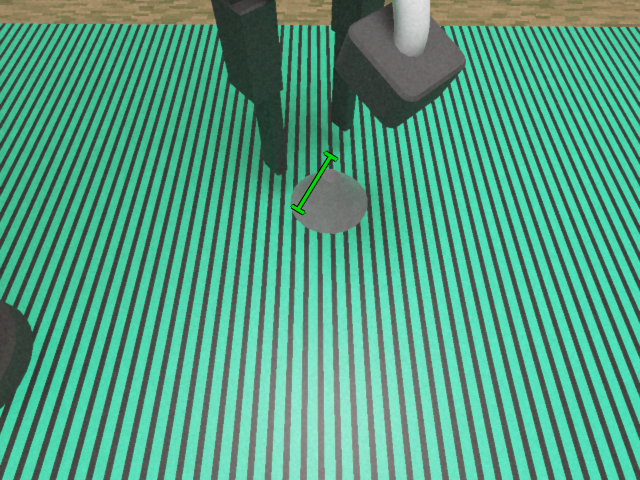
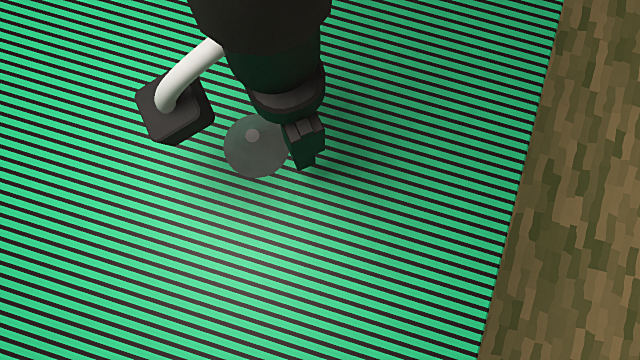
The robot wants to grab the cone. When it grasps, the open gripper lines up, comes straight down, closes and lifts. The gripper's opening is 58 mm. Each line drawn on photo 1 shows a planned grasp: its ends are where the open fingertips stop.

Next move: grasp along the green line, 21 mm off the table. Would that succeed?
No

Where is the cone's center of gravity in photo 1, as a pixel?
(329, 193)
